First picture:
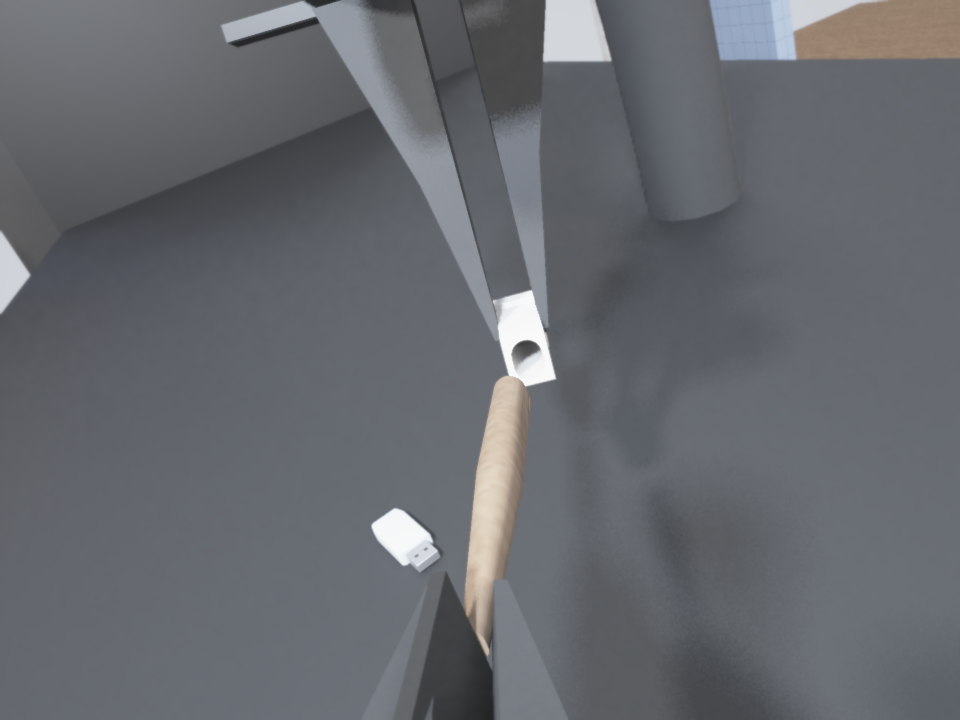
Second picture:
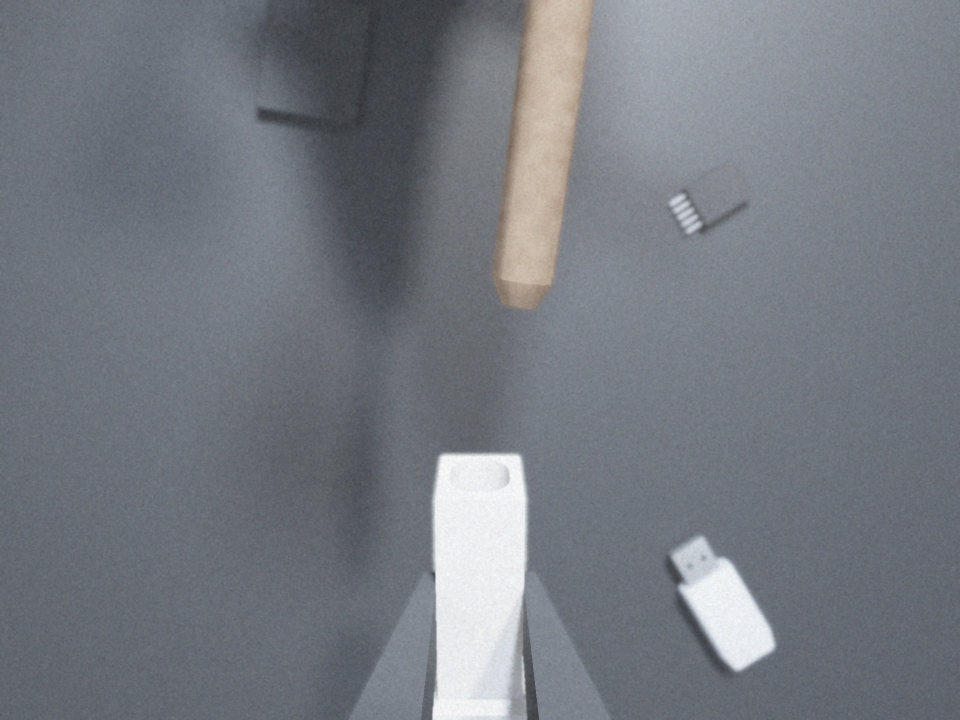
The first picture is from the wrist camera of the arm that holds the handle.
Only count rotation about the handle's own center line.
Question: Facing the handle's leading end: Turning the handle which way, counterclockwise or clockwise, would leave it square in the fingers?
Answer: counterclockwise
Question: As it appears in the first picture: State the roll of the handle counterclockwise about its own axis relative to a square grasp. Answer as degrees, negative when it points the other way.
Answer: +22
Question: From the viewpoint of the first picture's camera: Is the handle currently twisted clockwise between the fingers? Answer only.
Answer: no
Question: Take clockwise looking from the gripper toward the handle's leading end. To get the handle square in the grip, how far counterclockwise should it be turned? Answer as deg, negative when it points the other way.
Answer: -22
